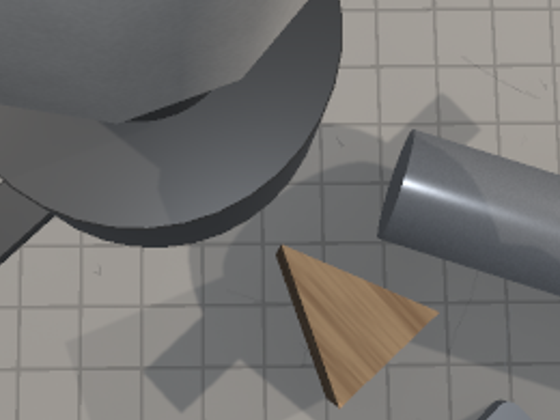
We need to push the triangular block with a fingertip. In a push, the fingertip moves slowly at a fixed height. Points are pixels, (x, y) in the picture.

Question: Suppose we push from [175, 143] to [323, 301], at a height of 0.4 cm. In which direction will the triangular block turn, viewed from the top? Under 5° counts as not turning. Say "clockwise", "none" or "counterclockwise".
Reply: none
